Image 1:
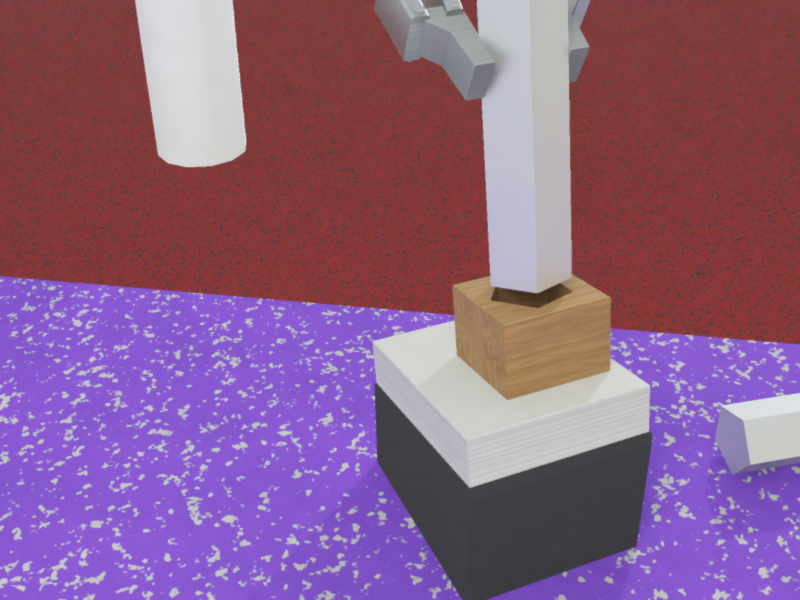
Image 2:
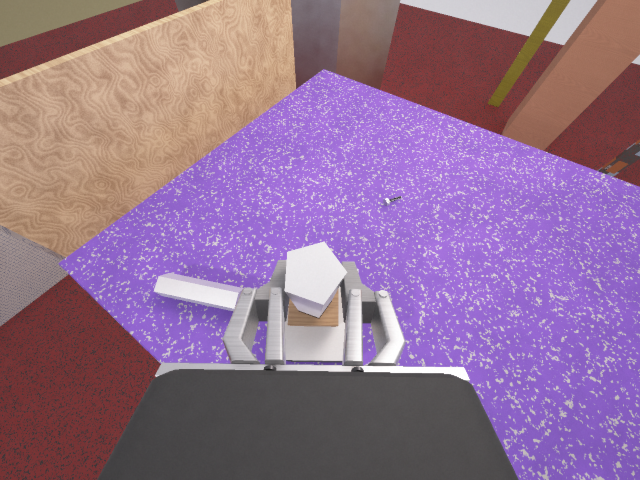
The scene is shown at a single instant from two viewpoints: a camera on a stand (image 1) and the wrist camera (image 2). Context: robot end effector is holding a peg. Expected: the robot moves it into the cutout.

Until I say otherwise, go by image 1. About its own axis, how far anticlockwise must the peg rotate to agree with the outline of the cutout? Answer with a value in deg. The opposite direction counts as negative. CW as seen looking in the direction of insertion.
0
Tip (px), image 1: (528, 276)
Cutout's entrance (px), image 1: (529, 290)
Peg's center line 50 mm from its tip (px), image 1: (525, 164)
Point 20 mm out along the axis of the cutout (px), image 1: (527, 247)
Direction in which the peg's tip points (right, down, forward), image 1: [0.08, 0.91, 0.40]
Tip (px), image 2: (313, 299)
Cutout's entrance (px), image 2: (313, 300)
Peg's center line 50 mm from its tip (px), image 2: (313, 291)
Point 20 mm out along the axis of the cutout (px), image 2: (313, 297)
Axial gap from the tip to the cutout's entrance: 6.6 mm
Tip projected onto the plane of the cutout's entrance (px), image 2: (313, 300)
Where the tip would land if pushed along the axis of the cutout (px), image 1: (529, 290)
